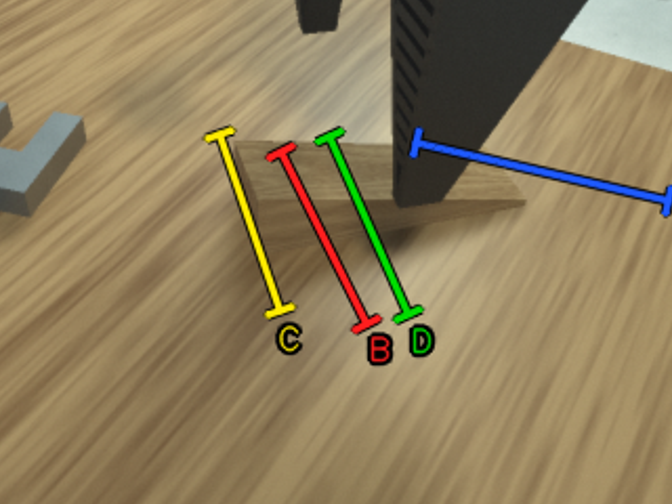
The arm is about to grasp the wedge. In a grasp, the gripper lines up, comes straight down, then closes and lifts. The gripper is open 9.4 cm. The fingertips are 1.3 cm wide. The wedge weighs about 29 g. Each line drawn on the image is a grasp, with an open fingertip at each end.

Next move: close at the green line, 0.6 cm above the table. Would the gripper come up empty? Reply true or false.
false
